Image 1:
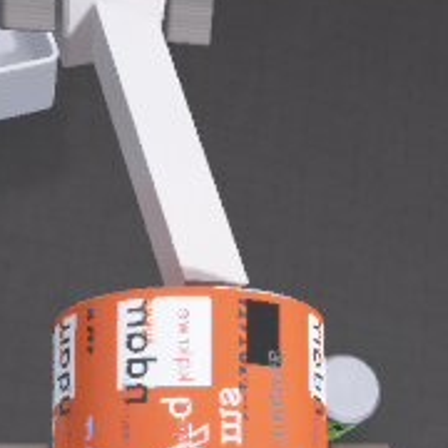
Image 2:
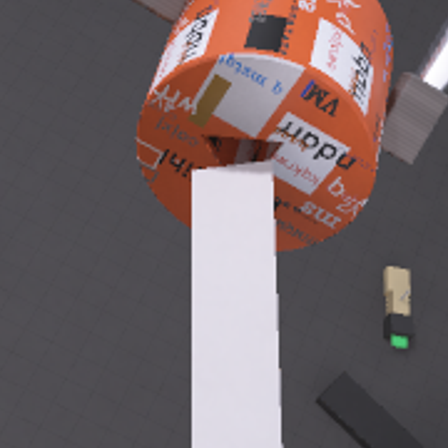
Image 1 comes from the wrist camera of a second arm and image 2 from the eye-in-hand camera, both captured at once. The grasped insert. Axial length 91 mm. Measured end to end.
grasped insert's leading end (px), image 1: (202, 293)
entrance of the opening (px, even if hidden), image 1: (202, 326)
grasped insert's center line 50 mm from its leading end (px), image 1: (131, 77)
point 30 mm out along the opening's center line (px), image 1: (200, 177)
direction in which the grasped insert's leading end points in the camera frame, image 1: [0.28, 0.93, -0.25]
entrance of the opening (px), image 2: (241, 158)
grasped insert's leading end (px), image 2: (235, 179)
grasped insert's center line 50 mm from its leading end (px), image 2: (239, 409)
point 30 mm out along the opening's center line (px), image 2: (213, 264)
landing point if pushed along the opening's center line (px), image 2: (241, 158)
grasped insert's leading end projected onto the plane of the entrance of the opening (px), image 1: (203, 326)
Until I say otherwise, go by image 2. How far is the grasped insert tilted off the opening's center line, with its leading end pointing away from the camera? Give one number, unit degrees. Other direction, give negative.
-11
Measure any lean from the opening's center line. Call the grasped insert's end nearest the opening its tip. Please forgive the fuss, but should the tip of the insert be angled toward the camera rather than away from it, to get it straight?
No
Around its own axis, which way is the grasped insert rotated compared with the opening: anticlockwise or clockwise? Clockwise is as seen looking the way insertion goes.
anticlockwise
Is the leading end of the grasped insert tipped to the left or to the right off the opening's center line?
left
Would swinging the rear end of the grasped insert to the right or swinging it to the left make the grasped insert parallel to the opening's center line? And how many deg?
left, 14°
